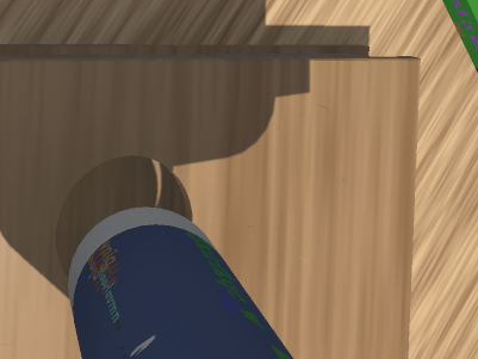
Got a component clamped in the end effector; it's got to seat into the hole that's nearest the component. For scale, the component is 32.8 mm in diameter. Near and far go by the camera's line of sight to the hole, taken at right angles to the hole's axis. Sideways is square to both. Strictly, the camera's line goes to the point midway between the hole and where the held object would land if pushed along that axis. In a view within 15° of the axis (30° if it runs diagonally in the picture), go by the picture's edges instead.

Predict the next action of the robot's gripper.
Tilt the component's rear end 10° right and 9° away from the camera, pivoting on its leading end. Shift the component 4 mm right and 4 mm towards the camera. Then push it straight in.
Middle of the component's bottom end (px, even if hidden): [143, 279]
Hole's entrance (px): [126, 229]
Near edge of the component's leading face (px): [100, 228]
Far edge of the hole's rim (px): [169, 279]
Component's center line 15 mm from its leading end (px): [163, 323]
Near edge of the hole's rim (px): [80, 178]
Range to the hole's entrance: 16.2 cm
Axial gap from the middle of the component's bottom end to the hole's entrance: 10 mm
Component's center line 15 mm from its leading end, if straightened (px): [180, 323]
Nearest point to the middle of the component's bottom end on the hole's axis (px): [146, 251]
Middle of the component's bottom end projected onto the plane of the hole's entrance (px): [123, 256]
